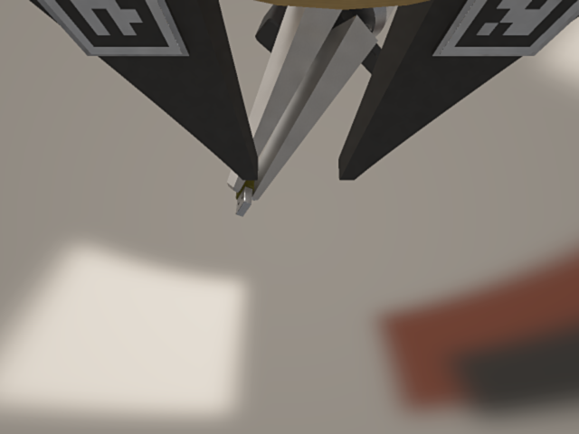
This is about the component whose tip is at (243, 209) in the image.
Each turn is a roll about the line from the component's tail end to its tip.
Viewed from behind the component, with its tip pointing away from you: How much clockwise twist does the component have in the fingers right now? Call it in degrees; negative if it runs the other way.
9.2
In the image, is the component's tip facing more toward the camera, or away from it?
Toward
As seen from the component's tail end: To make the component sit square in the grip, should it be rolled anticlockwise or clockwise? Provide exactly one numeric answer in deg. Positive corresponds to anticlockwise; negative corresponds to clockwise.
9.2
